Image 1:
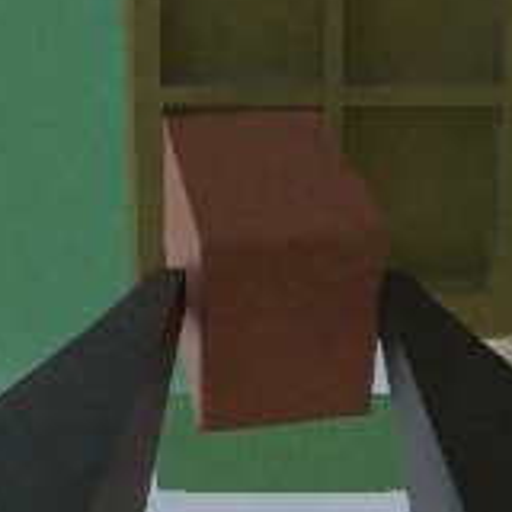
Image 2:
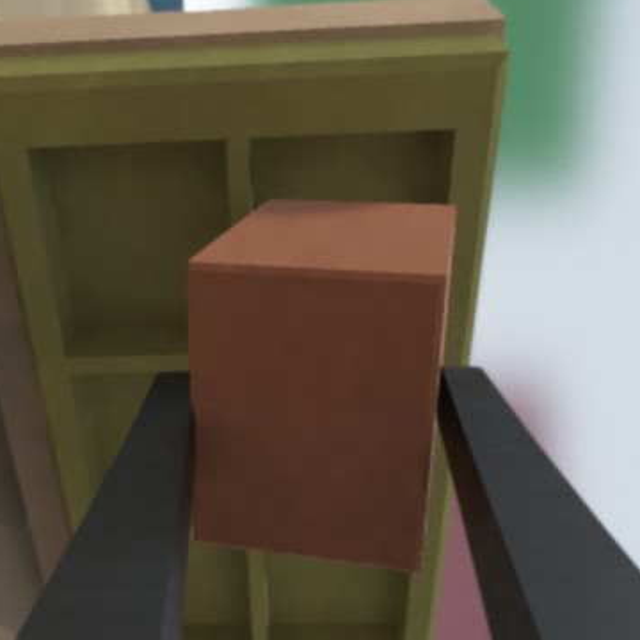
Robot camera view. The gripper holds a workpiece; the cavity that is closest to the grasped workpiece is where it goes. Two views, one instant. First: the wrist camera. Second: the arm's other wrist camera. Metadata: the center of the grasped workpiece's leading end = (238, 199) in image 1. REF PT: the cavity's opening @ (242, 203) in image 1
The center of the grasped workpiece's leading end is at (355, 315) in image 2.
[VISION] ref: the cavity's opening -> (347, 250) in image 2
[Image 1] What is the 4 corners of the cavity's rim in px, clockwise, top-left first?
(160, 104), (323, 104), (321, 297), (165, 296)

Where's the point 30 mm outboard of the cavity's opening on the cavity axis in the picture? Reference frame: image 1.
(236, 248)

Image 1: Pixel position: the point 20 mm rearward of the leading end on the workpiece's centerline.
(260, 255)

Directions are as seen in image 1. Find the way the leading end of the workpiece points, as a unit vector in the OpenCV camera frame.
[-0.22, -0.38, 0.90]

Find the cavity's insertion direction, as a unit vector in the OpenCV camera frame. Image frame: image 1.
[0.00, -0.16, 0.99]

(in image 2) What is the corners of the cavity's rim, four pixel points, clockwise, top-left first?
(248, 138), (455, 128), (433, 347), (256, 352)

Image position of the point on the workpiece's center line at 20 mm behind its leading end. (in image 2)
(337, 356)

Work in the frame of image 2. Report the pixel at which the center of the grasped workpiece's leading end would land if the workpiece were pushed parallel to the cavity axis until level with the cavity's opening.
(348, 273)

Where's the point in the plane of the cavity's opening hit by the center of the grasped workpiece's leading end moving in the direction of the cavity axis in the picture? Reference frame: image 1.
(241, 181)

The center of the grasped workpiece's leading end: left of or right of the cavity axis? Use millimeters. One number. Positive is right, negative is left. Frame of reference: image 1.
-0.1

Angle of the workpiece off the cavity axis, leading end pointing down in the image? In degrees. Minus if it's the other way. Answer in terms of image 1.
-14

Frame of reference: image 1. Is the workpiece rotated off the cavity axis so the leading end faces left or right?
Left

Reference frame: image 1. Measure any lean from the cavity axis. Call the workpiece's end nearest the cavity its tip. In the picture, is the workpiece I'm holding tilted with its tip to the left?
Yes

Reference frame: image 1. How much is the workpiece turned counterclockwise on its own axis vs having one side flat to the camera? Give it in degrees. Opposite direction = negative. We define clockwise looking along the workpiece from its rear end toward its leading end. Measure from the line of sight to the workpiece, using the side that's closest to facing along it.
-19

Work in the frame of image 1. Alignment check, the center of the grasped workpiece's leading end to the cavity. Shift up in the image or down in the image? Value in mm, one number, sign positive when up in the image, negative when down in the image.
-4.4

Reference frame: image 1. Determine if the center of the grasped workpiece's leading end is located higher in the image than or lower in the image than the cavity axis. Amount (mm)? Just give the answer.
Higher, 4.4 mm

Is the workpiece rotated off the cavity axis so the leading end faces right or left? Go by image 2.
Right

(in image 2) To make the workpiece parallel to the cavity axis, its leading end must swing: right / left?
Left
